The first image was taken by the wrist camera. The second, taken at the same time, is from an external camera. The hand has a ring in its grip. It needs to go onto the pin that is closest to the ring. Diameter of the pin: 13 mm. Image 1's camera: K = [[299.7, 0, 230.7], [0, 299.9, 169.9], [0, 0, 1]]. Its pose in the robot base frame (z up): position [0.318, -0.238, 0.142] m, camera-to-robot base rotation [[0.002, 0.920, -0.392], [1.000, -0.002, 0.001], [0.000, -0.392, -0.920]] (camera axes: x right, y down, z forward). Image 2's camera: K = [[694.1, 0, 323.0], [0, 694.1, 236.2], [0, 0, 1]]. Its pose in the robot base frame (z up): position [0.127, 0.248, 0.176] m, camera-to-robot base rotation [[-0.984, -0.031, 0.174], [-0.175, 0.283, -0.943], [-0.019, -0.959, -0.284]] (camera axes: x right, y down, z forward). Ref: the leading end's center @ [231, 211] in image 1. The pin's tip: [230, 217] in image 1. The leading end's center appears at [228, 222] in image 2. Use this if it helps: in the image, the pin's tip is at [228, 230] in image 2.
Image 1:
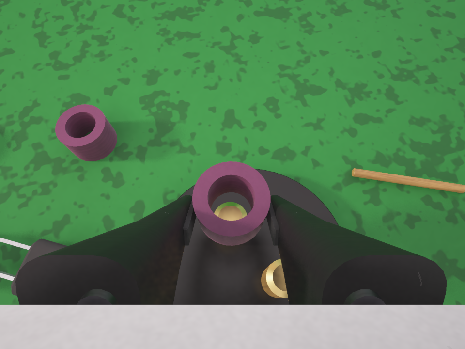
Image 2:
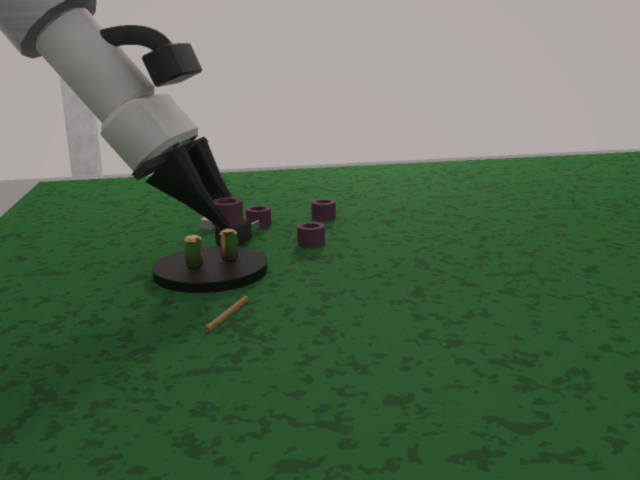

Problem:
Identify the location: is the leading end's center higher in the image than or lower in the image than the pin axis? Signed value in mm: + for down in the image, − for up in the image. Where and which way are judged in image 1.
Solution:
-0.3

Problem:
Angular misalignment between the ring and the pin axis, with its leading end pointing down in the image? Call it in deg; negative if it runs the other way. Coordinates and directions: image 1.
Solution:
0

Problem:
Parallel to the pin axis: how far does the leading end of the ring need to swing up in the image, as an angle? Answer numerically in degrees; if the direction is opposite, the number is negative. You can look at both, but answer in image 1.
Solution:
0

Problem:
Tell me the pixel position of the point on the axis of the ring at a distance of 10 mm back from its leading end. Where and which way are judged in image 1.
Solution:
[231, 203]

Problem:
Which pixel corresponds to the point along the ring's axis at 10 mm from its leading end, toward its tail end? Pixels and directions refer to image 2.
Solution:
[227, 210]

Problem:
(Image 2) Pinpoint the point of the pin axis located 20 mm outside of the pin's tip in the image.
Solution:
[226, 205]

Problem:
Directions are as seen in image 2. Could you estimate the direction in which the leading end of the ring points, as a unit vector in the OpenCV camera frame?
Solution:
[0.02, 0.96, 0.29]

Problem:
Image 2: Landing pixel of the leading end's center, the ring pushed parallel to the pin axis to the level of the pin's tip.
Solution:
[228, 230]

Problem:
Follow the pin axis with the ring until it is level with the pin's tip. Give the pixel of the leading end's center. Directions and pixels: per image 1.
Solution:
[231, 216]
